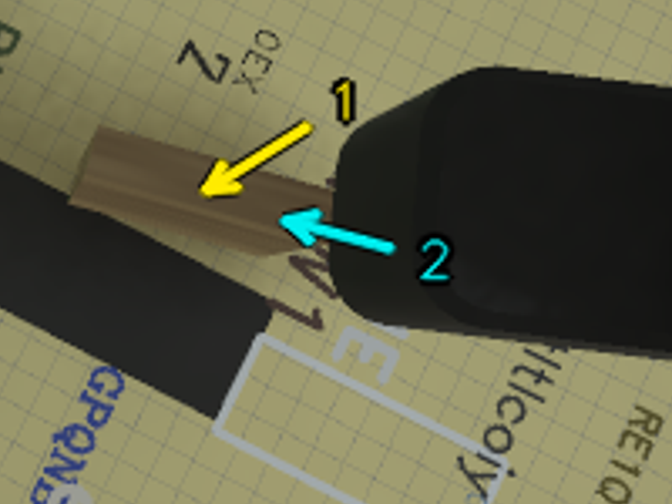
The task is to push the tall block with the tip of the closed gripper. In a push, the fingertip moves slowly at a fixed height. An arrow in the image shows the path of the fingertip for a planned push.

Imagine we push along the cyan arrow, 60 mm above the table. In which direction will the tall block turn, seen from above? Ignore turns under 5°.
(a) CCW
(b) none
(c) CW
b
